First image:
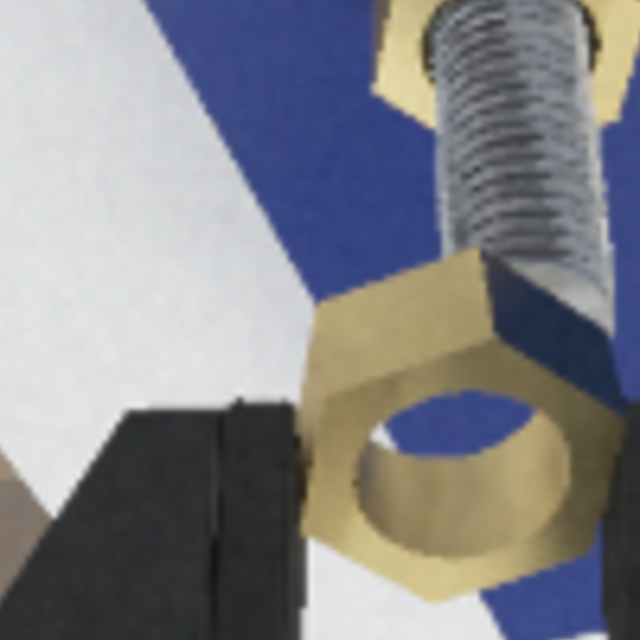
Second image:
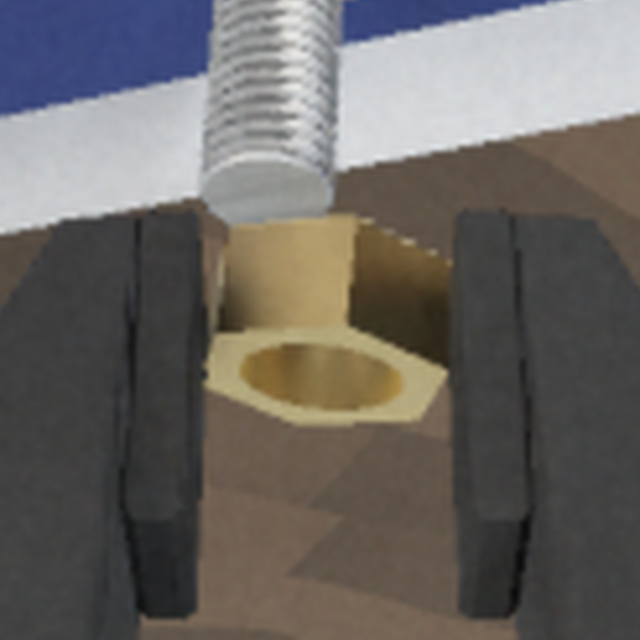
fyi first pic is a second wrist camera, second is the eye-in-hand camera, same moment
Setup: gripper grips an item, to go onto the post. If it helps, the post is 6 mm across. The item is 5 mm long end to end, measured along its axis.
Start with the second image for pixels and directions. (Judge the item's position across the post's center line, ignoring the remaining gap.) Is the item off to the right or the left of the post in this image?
The right
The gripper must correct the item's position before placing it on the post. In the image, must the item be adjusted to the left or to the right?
To the left
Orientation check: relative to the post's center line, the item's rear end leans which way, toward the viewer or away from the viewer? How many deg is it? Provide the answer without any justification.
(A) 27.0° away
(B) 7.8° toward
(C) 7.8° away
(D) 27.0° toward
C
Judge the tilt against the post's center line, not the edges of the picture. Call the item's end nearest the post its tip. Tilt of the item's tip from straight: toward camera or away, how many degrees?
Toward, 7.8°
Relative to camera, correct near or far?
Near
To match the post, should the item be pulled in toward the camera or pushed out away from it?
Pulled in
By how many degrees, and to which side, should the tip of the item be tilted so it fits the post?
3.3° to the left
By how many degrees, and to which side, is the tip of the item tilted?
3.3° to the right
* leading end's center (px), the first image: (447, 378)
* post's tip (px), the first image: (531, 326)
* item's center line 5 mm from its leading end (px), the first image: (462, 475)
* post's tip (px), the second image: (266, 196)
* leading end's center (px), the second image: (333, 269)
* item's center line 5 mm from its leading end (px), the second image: (321, 376)
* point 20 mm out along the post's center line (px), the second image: (240, 622)
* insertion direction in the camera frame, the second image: [0.03, -0.84, 0.54]
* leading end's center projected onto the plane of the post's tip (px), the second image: (335, 208)
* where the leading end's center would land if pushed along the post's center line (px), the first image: (444, 311)
